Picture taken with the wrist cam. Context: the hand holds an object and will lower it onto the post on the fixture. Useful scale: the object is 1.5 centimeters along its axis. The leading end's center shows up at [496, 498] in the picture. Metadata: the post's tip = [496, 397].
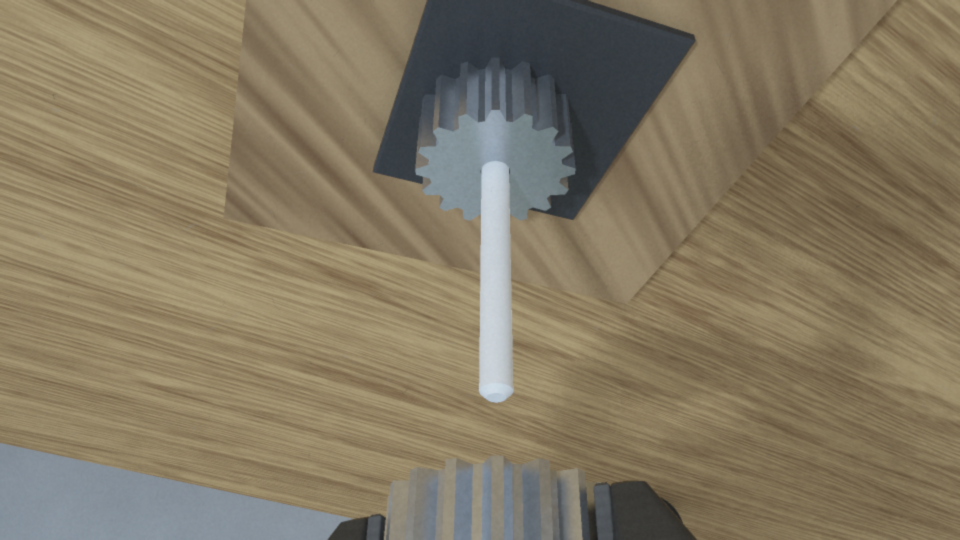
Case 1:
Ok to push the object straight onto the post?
Yes. It's lined up and straight, so push it straight on.
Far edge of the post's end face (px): [496, 402]
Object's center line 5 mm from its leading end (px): [496, 533]
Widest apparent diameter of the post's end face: 20 px
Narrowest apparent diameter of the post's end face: 9 px
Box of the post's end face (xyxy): [486, 392, 506, 402]
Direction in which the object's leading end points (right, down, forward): [0.01, -0.80, 0.60]

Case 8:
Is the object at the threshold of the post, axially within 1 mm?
No
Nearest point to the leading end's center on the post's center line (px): [496, 498]
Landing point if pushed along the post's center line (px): [496, 397]
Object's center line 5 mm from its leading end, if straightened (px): [497, 533]
